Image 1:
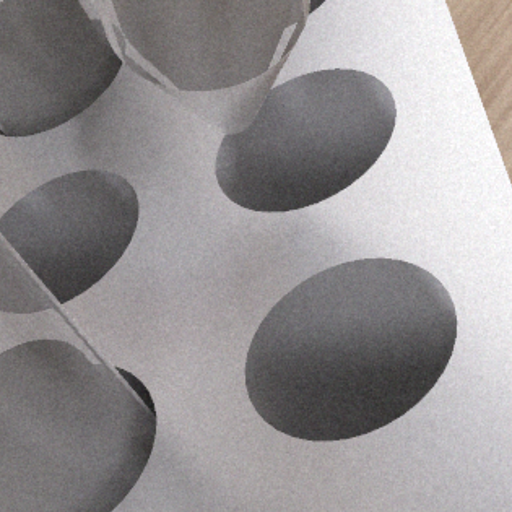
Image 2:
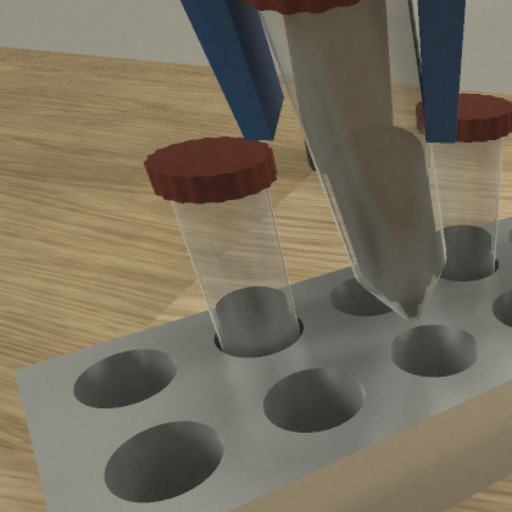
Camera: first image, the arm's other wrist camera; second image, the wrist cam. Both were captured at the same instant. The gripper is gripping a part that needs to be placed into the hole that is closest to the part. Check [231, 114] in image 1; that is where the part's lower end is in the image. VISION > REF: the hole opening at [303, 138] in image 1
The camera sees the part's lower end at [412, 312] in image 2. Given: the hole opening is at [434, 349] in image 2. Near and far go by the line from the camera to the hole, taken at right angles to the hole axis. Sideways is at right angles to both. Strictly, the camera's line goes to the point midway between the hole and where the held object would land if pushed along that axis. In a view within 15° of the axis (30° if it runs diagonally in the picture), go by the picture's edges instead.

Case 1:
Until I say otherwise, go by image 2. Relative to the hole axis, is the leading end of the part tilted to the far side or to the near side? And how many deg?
21° to the far side
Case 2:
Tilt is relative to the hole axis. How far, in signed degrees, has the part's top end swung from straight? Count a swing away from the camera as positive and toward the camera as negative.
-21°
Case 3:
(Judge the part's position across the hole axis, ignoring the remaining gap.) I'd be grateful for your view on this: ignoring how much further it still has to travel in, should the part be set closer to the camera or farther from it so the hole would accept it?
closer
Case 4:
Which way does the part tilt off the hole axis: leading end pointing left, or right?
right
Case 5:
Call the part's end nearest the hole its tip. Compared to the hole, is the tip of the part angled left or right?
Right.
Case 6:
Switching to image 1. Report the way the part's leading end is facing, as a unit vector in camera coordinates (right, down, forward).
[0.06, 0.33, 0.94]
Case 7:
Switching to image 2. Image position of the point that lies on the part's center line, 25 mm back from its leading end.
[393, 236]
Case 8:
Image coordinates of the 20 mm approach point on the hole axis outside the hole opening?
[433, 276]
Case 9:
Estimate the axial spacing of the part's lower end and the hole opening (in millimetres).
9
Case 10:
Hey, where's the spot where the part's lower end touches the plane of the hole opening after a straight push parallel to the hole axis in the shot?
[413, 342]
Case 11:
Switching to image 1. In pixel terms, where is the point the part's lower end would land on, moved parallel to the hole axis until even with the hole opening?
[262, 170]
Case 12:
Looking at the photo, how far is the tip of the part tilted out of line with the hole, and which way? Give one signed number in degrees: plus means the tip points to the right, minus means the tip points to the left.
-10°
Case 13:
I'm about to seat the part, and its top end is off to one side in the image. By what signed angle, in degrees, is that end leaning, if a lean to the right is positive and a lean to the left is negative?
10°
